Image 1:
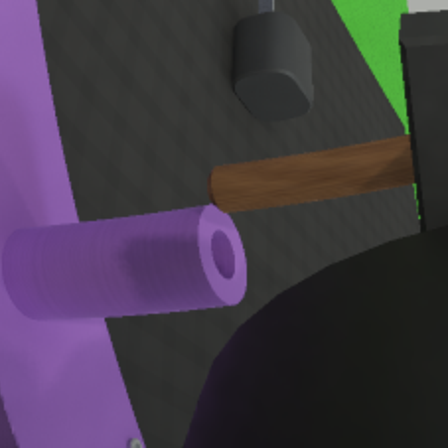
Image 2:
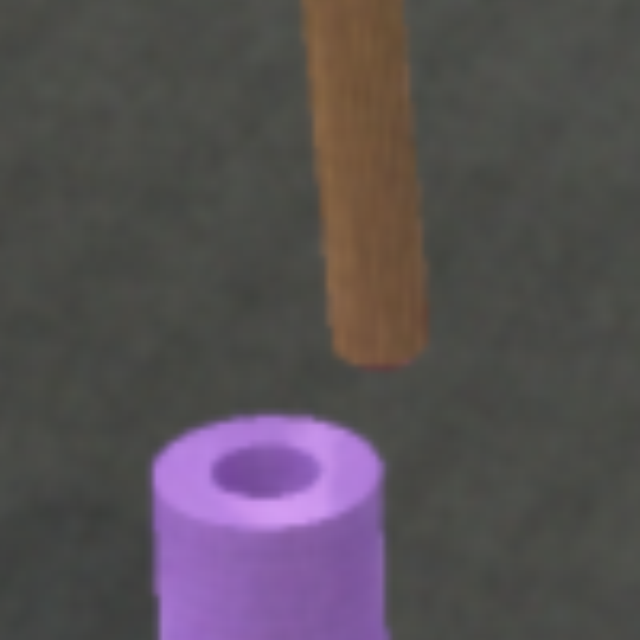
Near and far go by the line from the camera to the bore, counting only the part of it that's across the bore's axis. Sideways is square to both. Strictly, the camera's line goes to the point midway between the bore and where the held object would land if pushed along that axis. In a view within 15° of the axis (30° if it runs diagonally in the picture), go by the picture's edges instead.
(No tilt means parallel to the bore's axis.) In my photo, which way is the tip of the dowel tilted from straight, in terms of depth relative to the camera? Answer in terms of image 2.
Away from the camera
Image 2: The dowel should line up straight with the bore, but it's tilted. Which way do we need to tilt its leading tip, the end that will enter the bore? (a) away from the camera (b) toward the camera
b
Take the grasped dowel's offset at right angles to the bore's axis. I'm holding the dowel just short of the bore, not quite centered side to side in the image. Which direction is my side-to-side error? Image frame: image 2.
Rightward.
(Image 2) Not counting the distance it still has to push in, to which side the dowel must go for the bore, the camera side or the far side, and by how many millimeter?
To the camera side, 11.0 mm.
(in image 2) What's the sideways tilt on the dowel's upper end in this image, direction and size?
Left, 3°
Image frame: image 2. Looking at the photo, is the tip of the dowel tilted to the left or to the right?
To the right.
